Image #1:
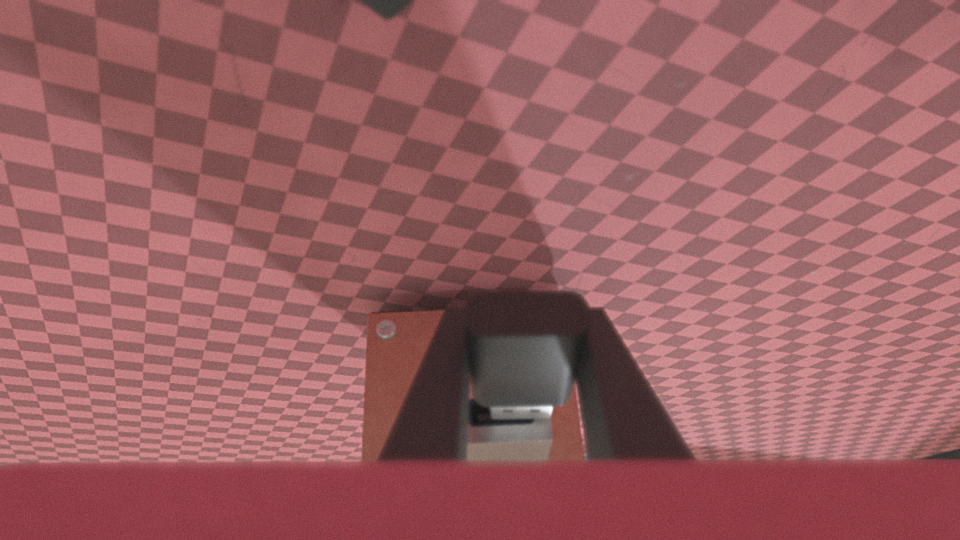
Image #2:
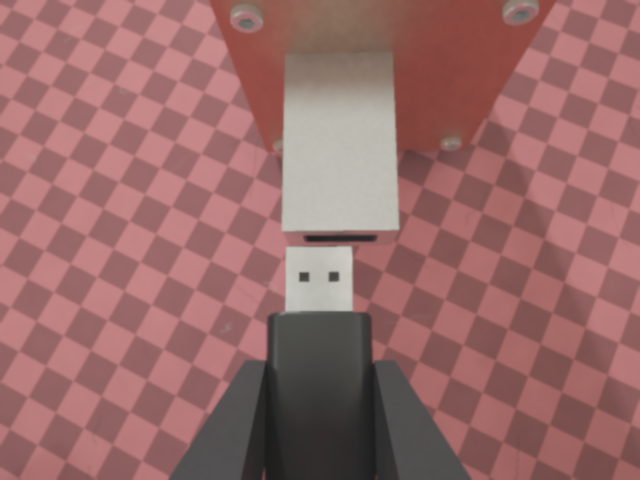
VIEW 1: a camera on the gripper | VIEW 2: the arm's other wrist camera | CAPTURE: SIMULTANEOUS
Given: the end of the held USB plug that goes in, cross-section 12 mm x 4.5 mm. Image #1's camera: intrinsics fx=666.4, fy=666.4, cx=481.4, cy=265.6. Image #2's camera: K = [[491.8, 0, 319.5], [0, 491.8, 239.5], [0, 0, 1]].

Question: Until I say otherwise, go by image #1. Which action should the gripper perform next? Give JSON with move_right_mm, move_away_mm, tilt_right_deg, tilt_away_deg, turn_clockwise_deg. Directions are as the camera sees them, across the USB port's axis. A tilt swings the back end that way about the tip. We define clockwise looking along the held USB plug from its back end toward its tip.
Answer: {"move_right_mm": -4.0, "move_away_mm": -0.3, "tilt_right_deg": 0, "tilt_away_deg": 0, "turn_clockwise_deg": -3}
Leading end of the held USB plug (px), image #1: [520, 408]
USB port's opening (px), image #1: [501, 411]
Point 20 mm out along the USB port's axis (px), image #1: [501, 378]
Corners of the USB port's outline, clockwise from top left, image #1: [470, 401], [529, 398], [531, 421], [471, 424]
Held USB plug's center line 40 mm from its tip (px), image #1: [525, 328]
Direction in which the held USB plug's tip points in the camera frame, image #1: [0.03, 0.49, 0.87]
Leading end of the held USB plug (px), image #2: [318, 248]
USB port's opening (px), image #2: [340, 238]
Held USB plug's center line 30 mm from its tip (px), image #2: [320, 419]
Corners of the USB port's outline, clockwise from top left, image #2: [306, 235], [374, 235], [372, 241], [308, 241]
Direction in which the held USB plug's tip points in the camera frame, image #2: [-0.01, -0.98, 0.22]
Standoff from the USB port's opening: 2 mm
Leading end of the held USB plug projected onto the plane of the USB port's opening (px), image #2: [318, 238]
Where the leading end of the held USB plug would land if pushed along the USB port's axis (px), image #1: [520, 410]
